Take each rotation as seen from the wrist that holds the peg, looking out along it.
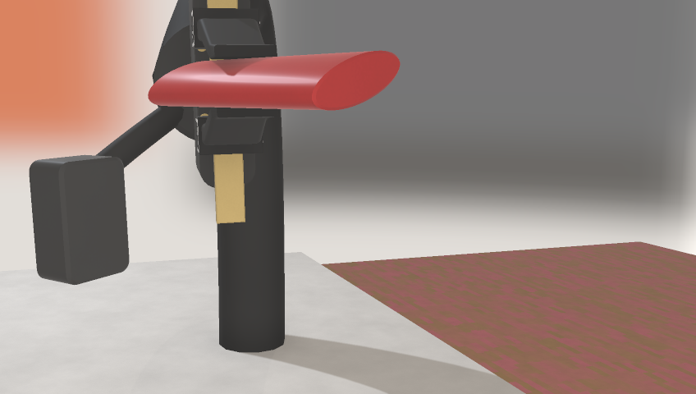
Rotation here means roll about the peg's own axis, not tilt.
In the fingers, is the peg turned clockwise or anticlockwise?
clockwise
